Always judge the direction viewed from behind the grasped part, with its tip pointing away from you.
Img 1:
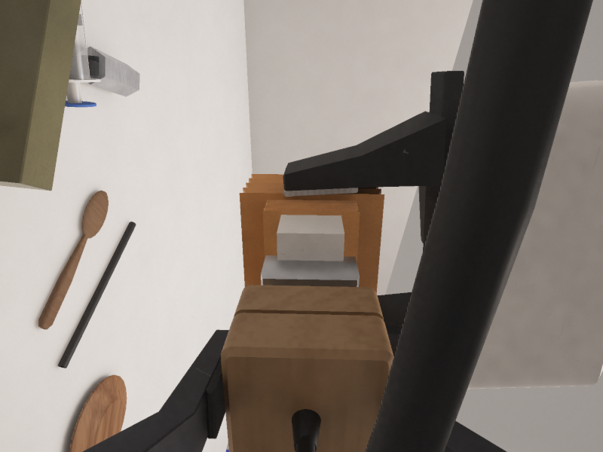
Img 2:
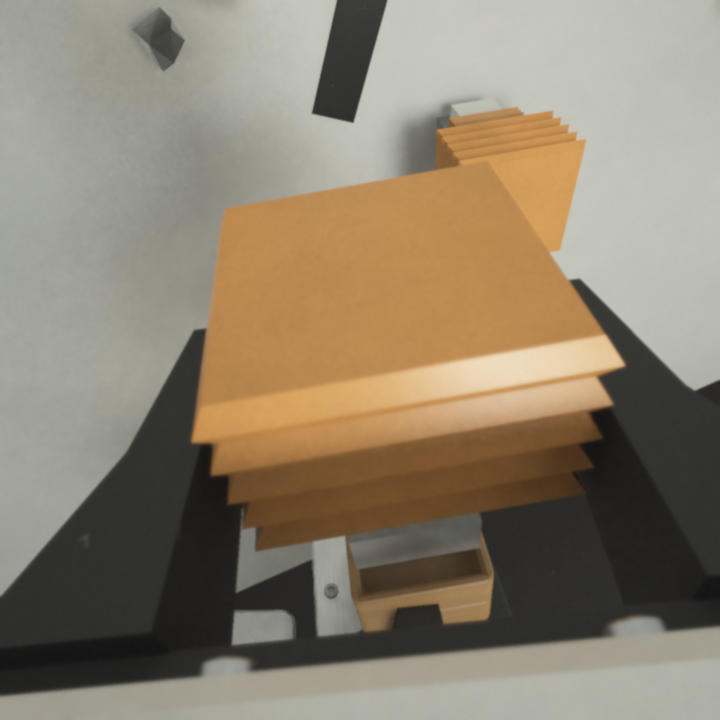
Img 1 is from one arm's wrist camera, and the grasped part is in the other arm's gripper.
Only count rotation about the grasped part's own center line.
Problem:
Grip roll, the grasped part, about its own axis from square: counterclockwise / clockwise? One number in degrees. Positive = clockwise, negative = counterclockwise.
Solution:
-4
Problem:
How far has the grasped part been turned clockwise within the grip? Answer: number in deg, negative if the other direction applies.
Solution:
-4
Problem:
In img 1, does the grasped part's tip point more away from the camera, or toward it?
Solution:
Toward
